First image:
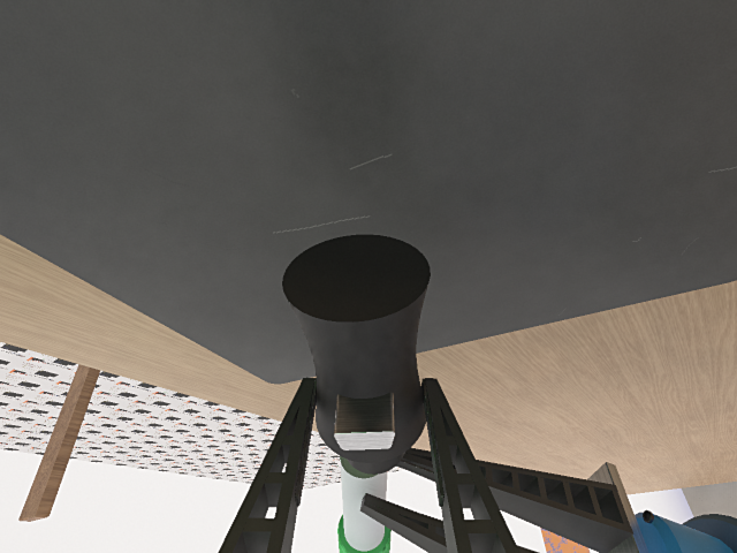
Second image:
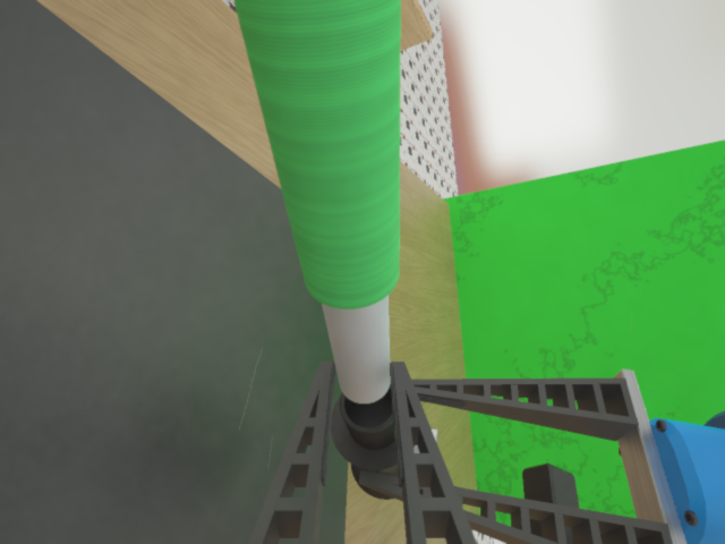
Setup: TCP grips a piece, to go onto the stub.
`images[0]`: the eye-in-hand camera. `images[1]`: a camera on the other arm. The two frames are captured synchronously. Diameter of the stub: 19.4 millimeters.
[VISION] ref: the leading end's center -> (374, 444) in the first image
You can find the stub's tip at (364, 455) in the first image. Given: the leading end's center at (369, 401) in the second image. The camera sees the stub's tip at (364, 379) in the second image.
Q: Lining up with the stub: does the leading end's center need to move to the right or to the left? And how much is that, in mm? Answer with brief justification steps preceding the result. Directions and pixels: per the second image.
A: Leading end at (369, 401), stub at (364, 379)
Gap along the axis ≈ 9.9 mm
Pushed straight on, it lands at (368, 389)
Its miss has a component of 2.0 px to the right
Scale that way ≈ 2.68 px/mm
Offset = 2.0 / 2.68 = 0.7 mm
Answer: Left, 0.7 mm

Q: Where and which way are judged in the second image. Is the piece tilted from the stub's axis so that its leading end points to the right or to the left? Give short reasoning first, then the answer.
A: Leading end at (369, 401)
50 mm back along its center line: (380, 441)
If it were straight, that would be at (374, 448)
The difference has a component of 7.0 px to the right
At about 2.08 px/mm, that's 7.0 / 2.08 = 3.4 mm
Its back end leans asin(3.4 / 50) = 4° that way, so its leading end points to the left
Answer: Left

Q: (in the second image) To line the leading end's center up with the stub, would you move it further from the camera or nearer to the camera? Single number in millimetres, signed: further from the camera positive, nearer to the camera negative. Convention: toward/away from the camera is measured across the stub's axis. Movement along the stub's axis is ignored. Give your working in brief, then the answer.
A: The second image: leading end at (369, 401), stub at (364, 379)
The first image: leading end at (374, 444), stub at (364, 455)
Let g be the gap along the axis, d the offset away from the second image's camera, and s the offset to the right in the second image
s ≈ 0.8 mm
In the second image it looks 8.6 mm out along the axis: 0.47 g - 0.88 d = 8.6
In the first image it looks 3.7 mm out along the axis: 0.55 g + 0.24 d - 0.8 s = 3.7
Solving: g = 9.9 mm, d = -4.5 mm
Answer: +4.5

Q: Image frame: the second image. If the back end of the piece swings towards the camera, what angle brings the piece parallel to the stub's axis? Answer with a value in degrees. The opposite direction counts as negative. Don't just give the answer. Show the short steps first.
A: Leading end at (369, 401)
50 mm back along its center line: (380, 441)
If it were straight, that would be at (374, 448)
The difference has a component of 6.0 px further from the camera
At about 2.13 px/mm, that's 6.0 / 2.13 = 2.8 mm
Its back end leans asin(2.8 / 50) = 3° that way, so its leading end points nearer to the camera
Answer: +3
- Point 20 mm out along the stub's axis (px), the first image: (363, 422)
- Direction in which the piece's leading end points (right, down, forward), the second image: [-0.12, -0.63, -0.77]
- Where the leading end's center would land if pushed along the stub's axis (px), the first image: (374, 459)

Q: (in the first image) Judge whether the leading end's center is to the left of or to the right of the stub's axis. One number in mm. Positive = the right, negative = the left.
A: +4.1

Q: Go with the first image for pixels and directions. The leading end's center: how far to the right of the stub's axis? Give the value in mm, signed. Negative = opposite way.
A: +4.1
